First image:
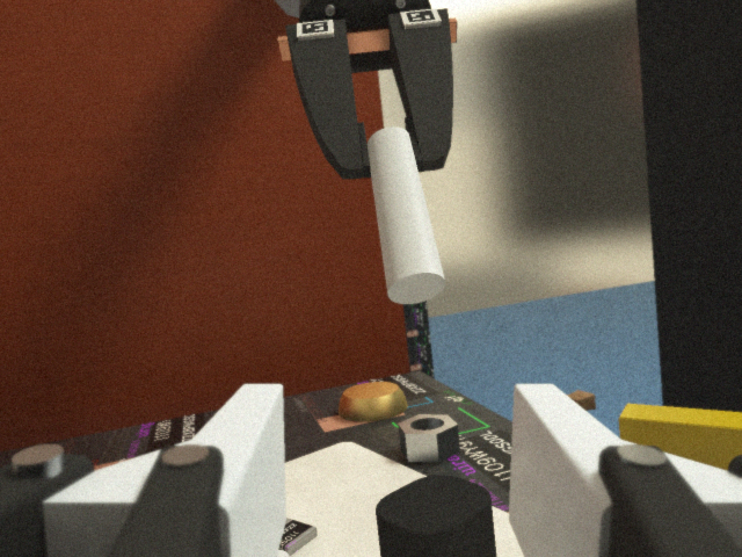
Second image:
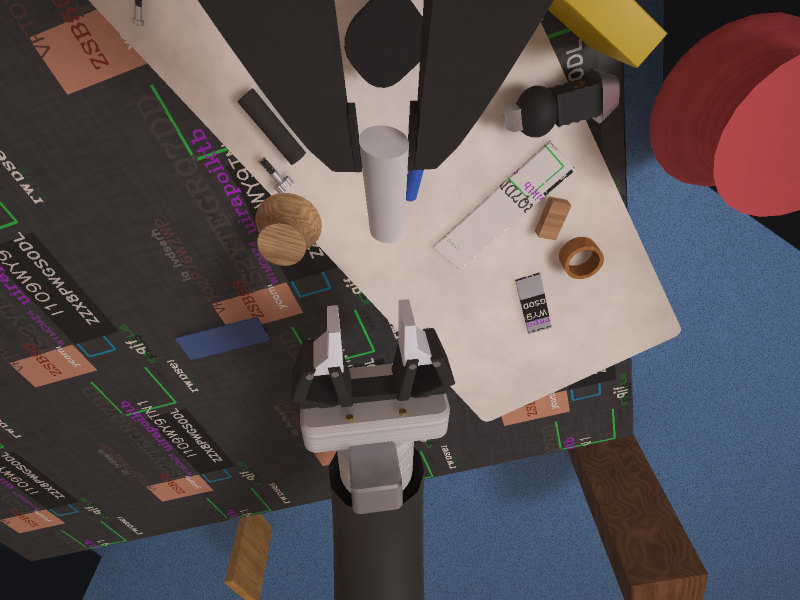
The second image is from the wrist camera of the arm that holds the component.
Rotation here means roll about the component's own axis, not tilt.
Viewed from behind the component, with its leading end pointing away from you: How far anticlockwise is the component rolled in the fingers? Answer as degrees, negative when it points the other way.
-14
